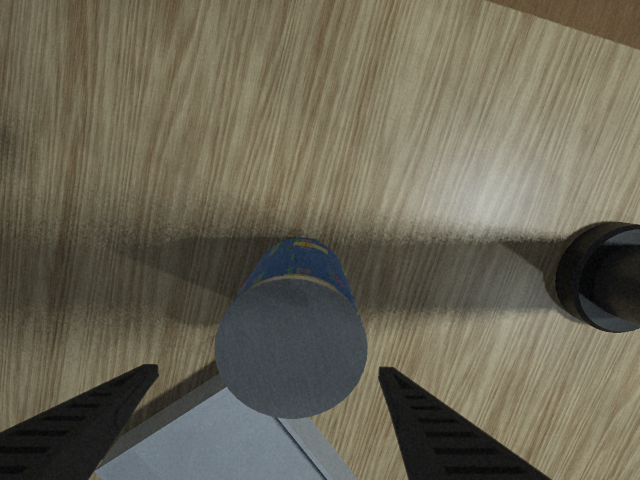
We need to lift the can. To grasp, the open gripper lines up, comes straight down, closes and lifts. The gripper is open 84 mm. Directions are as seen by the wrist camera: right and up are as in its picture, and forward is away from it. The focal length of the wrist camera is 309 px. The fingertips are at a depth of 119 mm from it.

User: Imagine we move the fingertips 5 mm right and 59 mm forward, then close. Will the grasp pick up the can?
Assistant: Yes

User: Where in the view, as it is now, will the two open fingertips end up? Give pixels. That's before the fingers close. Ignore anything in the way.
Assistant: (221, 327) and (368, 329)

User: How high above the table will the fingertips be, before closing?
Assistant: 82 mm

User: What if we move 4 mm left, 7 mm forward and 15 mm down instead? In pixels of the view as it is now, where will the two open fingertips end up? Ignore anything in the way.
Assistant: (159, 398) and (366, 400)

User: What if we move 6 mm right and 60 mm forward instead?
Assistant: (223, 326) and (369, 328)
